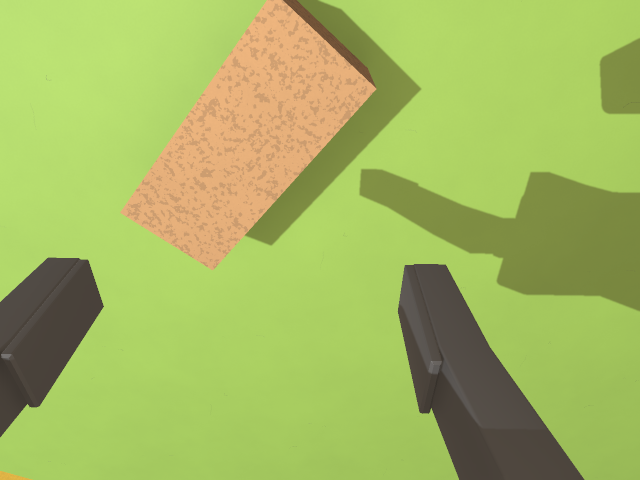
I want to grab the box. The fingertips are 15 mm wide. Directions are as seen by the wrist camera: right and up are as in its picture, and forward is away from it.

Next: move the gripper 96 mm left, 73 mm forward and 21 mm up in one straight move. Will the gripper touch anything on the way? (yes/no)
no

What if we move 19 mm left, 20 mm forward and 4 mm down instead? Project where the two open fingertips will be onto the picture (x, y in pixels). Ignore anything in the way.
(68, 288) and (323, 292)

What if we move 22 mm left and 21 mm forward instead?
(61, 275) and (314, 280)

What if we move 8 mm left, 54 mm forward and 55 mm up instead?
(150, 121) and (351, 125)

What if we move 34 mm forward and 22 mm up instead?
(151, 204) and (381, 208)

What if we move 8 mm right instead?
(129, 283) and (432, 288)

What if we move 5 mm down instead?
(97, 303) and (400, 308)

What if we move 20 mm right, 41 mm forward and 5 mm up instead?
(216, 256) and (436, 260)
